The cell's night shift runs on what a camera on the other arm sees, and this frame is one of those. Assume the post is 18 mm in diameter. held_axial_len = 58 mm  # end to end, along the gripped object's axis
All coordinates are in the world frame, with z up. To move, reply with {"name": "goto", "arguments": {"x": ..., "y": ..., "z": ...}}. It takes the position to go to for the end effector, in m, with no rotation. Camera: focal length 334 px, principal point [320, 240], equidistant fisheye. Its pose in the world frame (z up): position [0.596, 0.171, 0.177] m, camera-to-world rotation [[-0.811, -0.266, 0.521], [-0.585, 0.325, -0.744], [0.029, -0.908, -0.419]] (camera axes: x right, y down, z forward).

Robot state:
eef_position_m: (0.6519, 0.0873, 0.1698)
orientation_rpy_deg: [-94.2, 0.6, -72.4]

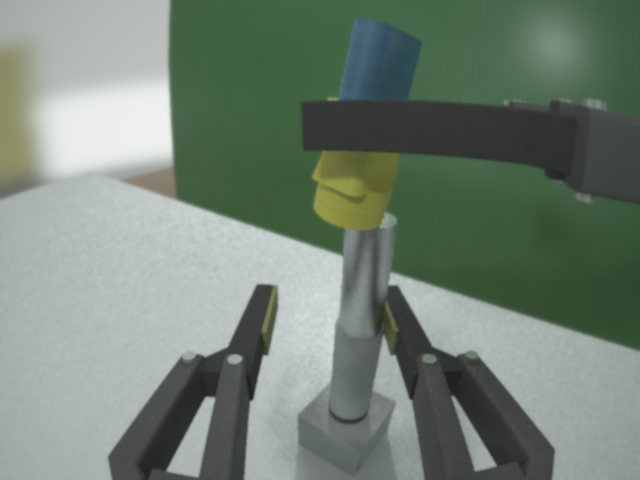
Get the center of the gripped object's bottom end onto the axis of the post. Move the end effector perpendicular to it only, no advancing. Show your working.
Now at (0.6519, 0.0873, 0.1698)
Move by (-0.0037, -0.0100, 0.0000)
x: 0.6519 - 0.0037 = 0.6482
y: 0.0873 - 0.0100 = 0.0773
z: 0.1698 + 0.0000 = 0.1698
So: {"name": "goto", "arguments": {"x": 0.6482, "y": 0.0773, "z": 0.1698}}
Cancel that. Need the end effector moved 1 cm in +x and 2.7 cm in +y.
{"name": "goto", "arguments": {"x": 0.6619, "y": 0.1143, "z": 0.1698}}
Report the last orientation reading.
[-94.2, 0.6, -72.4]
